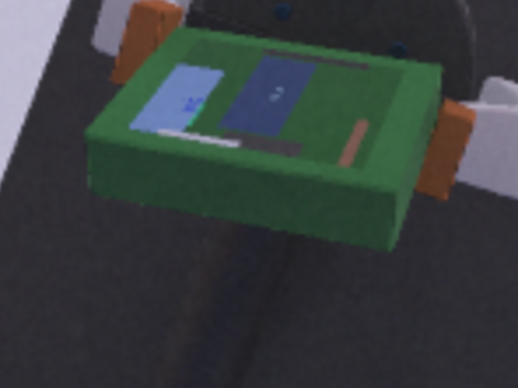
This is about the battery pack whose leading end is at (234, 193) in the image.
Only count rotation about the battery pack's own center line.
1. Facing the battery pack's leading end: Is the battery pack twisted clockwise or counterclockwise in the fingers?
counterclockwise

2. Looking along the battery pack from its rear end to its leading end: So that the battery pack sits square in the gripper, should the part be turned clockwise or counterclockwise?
counterclockwise

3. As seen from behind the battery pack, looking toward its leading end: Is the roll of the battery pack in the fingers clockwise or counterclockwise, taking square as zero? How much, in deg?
clockwise, 12°
